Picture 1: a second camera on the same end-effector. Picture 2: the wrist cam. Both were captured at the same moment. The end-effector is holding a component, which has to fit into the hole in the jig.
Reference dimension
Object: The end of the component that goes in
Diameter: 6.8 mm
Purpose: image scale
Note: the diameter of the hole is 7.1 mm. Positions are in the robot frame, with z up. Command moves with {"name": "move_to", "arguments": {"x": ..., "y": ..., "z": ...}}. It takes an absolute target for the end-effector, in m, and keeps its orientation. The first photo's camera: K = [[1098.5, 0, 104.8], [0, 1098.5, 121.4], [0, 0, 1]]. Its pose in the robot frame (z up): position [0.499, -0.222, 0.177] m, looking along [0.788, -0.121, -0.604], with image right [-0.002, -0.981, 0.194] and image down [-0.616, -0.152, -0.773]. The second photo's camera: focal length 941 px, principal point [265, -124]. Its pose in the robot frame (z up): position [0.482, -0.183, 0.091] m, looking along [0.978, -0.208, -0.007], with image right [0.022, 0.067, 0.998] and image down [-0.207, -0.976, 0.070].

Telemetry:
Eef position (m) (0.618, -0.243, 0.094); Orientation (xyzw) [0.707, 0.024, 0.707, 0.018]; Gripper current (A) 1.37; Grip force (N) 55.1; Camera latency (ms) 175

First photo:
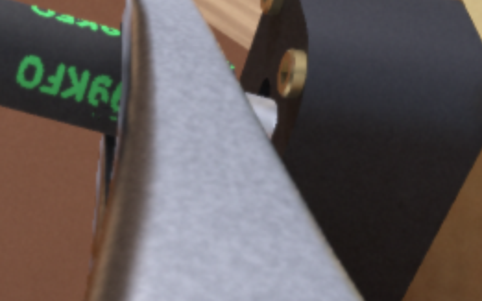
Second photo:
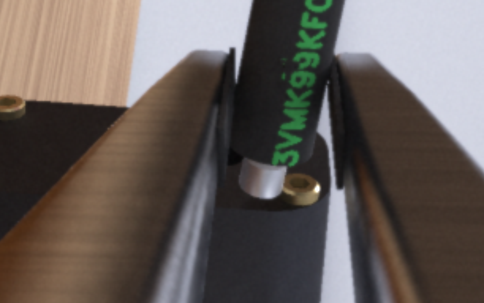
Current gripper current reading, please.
1.37 A
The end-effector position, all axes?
(0.618, -0.243, 0.094)
